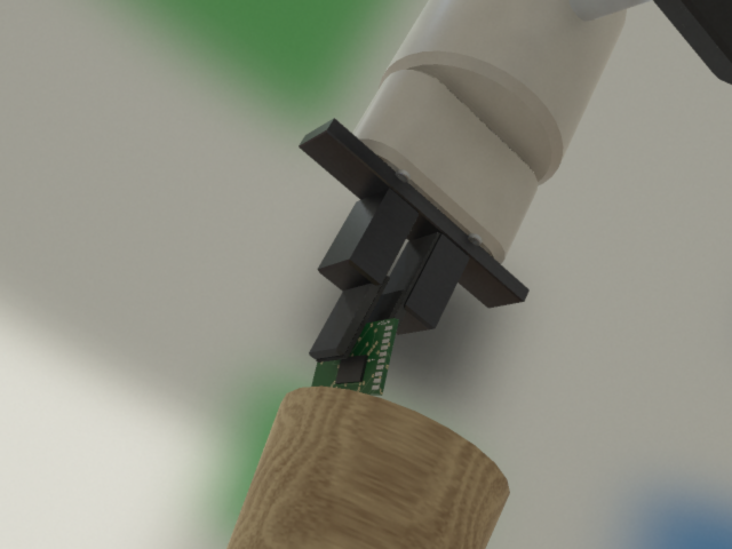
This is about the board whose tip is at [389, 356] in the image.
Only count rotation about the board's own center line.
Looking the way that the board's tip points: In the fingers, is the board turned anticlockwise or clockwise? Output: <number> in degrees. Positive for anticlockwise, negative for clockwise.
-16
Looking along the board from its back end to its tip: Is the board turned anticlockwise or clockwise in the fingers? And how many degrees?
16° clockwise
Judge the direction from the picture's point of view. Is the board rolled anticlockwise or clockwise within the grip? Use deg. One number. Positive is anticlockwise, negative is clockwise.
16
